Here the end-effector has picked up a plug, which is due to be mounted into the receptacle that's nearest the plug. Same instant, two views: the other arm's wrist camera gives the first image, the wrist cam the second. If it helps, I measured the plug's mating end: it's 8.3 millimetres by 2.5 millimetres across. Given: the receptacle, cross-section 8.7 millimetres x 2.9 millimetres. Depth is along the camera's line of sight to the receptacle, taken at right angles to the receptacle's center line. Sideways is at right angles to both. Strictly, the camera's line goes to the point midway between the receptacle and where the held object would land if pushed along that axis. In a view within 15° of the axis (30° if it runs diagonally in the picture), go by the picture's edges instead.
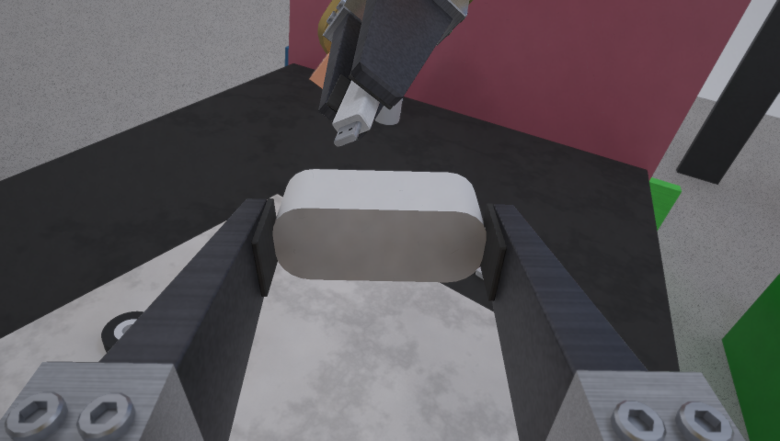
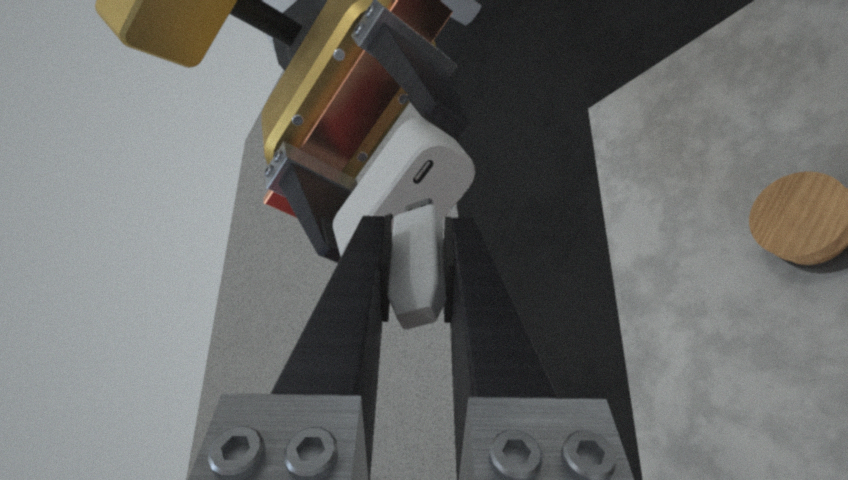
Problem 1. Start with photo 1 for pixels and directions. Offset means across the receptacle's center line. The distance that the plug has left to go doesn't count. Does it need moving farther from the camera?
Yes.
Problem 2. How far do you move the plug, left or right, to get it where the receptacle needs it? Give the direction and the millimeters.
2.9 mm left
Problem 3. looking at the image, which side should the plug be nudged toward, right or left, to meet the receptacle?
left
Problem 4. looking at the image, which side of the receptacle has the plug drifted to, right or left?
right
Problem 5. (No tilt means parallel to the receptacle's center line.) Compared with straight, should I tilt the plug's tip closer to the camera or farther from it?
Closer to the camera.
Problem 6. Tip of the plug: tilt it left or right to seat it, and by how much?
Right by 7.9°
